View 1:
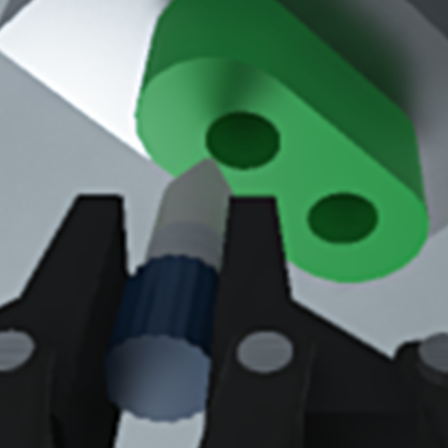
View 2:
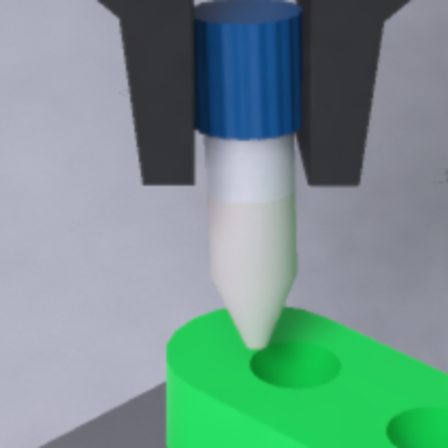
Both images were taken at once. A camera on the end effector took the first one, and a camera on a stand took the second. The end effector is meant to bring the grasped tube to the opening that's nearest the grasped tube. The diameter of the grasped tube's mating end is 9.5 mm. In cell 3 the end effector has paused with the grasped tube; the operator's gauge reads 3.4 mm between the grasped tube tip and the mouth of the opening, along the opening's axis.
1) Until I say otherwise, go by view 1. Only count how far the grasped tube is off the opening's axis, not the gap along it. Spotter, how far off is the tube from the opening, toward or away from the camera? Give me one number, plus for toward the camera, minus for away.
-1.8 mm
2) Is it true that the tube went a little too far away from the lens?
Yes
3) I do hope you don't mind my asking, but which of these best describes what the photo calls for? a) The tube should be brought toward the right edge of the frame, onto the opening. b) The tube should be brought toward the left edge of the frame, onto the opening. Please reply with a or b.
a
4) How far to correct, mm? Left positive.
-4.3 mm
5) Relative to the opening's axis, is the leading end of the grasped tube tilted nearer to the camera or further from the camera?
Further
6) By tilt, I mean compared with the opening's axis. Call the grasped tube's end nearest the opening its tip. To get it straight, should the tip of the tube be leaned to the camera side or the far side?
Lean it 7° to the camera side.
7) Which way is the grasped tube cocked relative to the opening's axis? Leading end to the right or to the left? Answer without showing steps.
Right
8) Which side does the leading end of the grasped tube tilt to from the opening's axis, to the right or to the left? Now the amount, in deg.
3° right
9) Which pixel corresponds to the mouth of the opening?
(242, 141)
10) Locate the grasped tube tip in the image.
(208, 165)
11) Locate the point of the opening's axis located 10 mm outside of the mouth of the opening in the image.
(238, 192)
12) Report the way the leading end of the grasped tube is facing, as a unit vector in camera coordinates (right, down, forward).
[0.02, -0.43, 0.90]
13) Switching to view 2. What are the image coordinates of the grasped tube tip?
(256, 344)
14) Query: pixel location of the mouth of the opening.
(295, 364)
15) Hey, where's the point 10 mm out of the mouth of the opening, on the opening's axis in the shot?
(297, 286)
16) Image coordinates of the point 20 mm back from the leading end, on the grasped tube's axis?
(250, 172)
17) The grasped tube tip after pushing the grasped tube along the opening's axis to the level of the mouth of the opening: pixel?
(256, 371)
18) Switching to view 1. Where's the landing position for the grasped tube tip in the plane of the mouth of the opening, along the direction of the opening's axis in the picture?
(210, 148)
